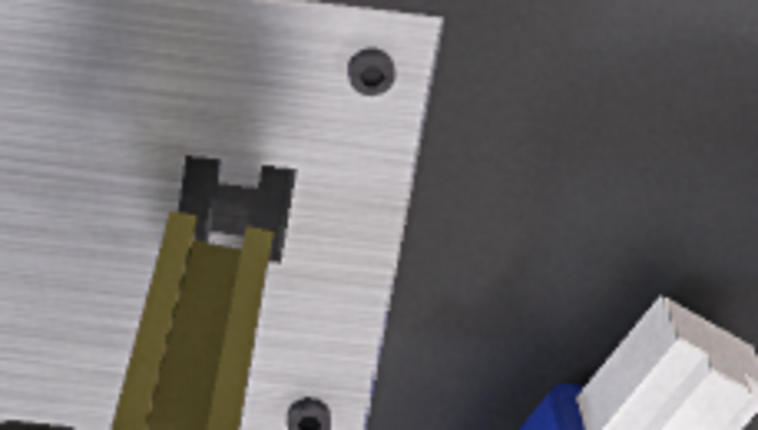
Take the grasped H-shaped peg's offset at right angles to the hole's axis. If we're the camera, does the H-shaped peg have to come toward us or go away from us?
toward us
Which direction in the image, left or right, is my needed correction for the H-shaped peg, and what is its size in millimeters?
Right, 1.6 mm
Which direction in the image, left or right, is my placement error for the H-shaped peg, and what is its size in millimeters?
Left, 1.6 mm
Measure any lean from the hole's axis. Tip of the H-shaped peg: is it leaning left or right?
Right.
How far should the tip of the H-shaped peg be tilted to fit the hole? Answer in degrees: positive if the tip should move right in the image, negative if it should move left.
-7°
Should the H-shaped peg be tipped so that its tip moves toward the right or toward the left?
Its tip should move toward the left.
